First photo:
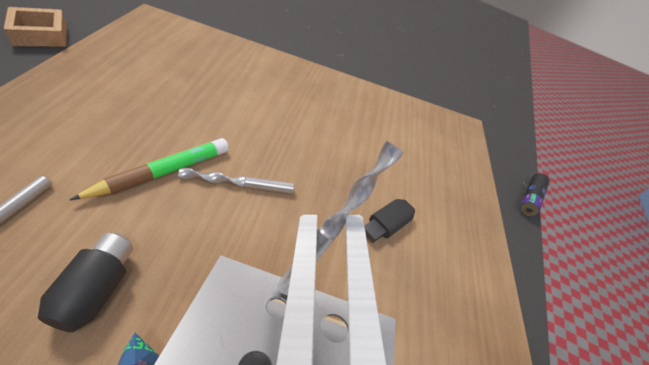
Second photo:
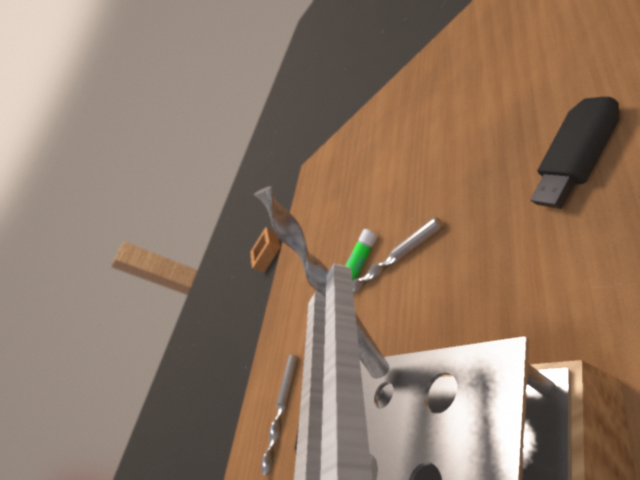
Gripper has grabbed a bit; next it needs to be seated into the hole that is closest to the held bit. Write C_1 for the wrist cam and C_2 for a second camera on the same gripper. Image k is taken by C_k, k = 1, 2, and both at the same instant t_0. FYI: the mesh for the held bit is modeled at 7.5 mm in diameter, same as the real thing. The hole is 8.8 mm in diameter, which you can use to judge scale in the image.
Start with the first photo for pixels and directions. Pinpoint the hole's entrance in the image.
(277, 307)
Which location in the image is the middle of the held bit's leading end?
(283, 288)
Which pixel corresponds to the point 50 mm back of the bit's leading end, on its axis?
(353, 200)
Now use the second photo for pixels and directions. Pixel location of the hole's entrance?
(383, 394)
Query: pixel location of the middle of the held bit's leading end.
(380, 371)
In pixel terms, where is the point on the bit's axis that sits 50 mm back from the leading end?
(307, 259)
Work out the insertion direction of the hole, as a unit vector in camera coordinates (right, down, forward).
[0.78, 0.54, 0.32]
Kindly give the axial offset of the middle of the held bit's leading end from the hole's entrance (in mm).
3 mm
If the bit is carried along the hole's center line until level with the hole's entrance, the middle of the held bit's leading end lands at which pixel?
(387, 375)
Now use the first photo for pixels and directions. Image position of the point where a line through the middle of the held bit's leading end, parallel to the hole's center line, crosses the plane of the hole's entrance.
(282, 293)
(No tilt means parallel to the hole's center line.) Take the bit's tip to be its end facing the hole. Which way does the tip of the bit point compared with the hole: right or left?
Left
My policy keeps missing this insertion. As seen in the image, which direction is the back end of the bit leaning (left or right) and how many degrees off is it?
Right, 15 degrees
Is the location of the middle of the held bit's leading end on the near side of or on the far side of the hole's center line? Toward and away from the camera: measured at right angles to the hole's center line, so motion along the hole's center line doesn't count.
far side
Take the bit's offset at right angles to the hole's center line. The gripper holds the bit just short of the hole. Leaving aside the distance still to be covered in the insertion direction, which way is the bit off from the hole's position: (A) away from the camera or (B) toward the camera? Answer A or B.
A
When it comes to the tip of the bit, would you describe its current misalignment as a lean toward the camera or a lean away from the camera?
Toward
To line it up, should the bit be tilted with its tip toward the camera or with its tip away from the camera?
Tilt it 17° with its tip away from the camera.
